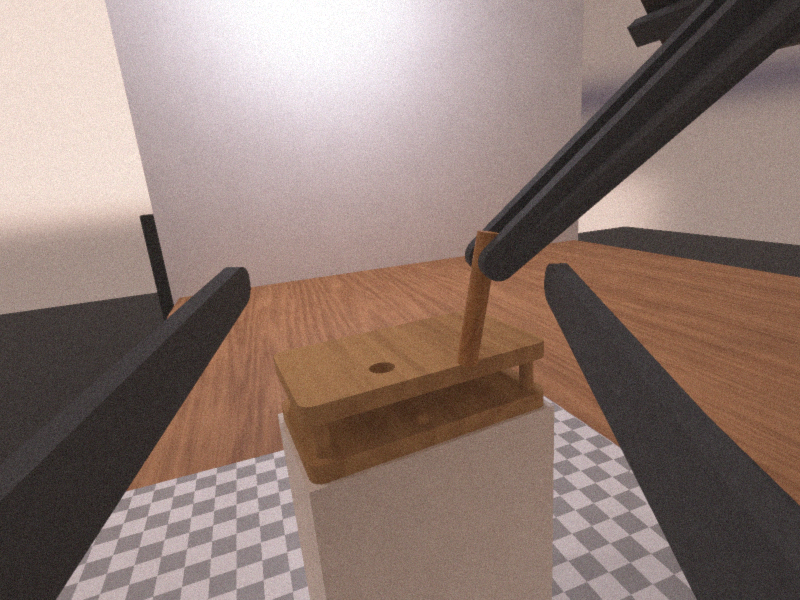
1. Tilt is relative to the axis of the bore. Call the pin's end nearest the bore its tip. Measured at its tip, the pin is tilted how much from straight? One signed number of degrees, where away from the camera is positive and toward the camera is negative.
-2°

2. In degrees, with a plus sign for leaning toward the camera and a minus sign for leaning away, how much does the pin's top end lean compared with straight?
-2°

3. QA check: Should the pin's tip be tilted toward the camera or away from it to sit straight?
The tip should be tilted 2° away from the camera.

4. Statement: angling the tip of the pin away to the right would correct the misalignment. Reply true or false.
true

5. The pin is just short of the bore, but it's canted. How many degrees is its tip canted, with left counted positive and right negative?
+11°

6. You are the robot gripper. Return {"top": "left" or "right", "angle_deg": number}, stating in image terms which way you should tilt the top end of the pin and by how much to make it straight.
{"top": "left", "angle_deg": 11}

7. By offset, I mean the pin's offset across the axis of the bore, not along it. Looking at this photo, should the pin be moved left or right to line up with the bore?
It should be moved left.

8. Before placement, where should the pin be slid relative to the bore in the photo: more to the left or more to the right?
It should be slid more to the left.

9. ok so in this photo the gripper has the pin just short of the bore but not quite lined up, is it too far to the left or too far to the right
too far to the right

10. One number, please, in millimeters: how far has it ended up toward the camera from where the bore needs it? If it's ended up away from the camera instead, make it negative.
+2 mm
